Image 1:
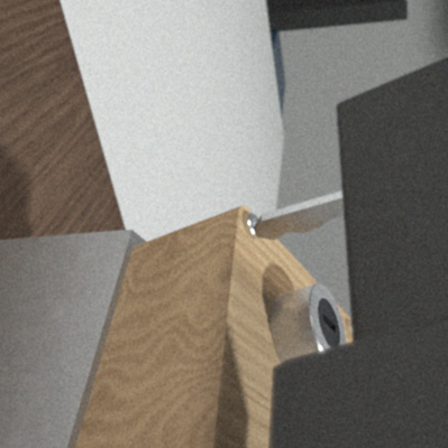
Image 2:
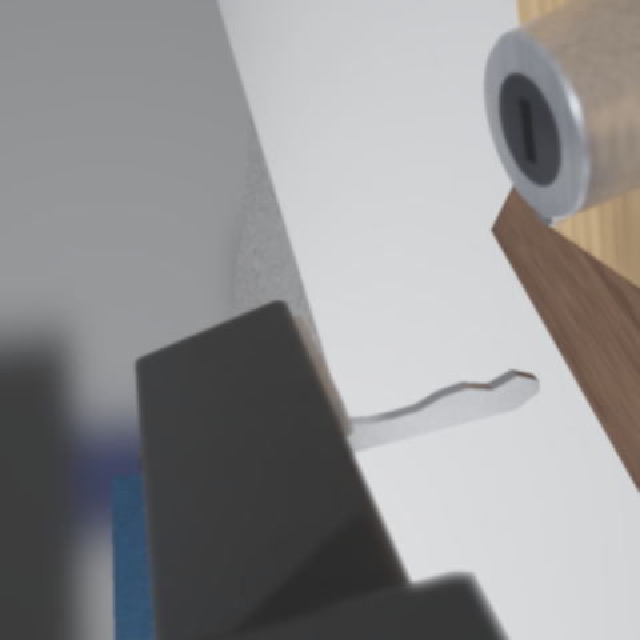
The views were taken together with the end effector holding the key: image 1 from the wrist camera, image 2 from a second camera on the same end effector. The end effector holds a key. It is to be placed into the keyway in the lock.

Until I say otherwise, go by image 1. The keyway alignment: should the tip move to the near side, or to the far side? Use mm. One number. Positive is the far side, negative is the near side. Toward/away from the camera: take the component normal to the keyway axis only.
+30.0

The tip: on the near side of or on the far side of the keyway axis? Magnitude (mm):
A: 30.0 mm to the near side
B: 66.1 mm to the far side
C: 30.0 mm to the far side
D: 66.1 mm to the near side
A

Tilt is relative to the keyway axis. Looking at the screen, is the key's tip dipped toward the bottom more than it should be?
No

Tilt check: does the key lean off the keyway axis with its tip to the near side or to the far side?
Near side

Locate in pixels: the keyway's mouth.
[329, 323]

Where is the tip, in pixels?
[255, 231]

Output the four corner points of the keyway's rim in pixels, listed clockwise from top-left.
[322, 312], [335, 325], [335, 333], [322, 321]

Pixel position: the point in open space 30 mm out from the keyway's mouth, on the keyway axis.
[440, 291]

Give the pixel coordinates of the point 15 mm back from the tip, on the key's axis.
[320, 212]

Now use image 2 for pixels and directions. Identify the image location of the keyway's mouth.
[528, 131]

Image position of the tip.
[536, 382]

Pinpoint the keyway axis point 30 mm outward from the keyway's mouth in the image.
[267, 247]

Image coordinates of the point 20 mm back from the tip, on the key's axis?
[395, 421]

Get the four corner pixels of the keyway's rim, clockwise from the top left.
[518, 96], [530, 100], [537, 165], [526, 158]

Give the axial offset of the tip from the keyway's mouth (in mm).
1.7 mm

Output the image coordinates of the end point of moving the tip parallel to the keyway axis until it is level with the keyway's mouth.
[549, 378]

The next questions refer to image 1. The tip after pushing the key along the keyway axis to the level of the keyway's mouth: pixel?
[249, 233]

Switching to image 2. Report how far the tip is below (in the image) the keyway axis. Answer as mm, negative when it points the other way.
+29.9

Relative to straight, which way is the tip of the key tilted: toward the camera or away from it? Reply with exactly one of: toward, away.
away

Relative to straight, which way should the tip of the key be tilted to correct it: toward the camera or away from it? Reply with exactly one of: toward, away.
toward
